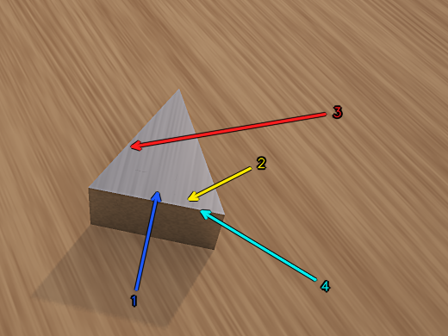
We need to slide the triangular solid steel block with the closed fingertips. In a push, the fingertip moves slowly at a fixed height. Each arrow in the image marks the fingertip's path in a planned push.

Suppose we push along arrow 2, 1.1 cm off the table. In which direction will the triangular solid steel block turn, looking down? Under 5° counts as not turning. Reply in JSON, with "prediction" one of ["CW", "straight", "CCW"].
{"prediction": "CW"}
